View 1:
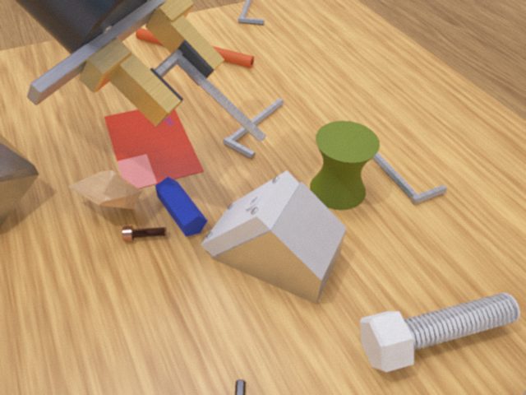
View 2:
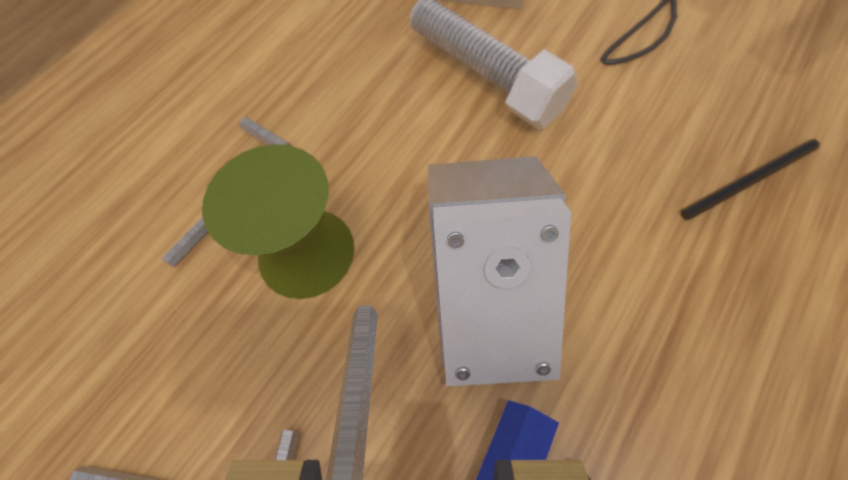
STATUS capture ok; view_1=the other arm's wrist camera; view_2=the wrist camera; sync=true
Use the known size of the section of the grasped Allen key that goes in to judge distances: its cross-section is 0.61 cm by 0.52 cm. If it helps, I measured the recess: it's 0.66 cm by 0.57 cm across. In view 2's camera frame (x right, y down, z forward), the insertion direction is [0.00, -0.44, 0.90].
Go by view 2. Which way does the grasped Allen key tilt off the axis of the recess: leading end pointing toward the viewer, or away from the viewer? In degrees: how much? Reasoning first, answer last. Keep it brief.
If it were straight, the grasped Allen key would be seen about 36° from end-on
It's seen about 38° from end-on
Its rear end leans 38 - 36 = 2° away from the viewer, so its leading end points toward the viewer
Answer: toward, 2°
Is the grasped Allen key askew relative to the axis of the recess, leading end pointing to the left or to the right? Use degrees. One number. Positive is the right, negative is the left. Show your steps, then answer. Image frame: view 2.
Leading end at [365, 313]
30 mm back along its center line: [353, 410]
If it were straight, that would be at [347, 405]
The difference has a component of 4.5 px to the right
At about 5.23 px/mm, that's 4.5 / 5.23 = 0.9 mm
Its rear end leans asin(0.9 / 30) = 2° that way, so its leading end points to the left
Answer: -2
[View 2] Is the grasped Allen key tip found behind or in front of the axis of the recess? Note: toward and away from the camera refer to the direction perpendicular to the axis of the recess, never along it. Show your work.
View 2: leading end at [365, 313], recess at [507, 268]
View 1: leading end at [263, 139], recess at [253, 200]
Let g be the gap along the axis, d the offset away from view 2's camera, and s the offset to the right in view 2
s ≈ -37.7 mm
In view 2 it looks 0.2 mm out along the axis: 0.52 g + 0.82 d + 0.24 s = 0.2
In view 1 it looks 21.0 mm out along the axis: 0.98 g + 0.18 d - 0.13 s = 21.0
Solving: g = 16.2 mm, d = 1.0 mm
Answer: behind
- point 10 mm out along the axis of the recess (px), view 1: [240, 187]
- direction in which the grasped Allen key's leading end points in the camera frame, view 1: [0.72, 0.66, 0.22]
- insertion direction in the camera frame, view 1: [0.69, 0.69, 0.23]
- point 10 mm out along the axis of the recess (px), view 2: [514, 288]
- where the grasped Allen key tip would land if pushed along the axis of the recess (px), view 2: [372, 278]
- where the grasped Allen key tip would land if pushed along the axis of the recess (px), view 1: [282, 158]
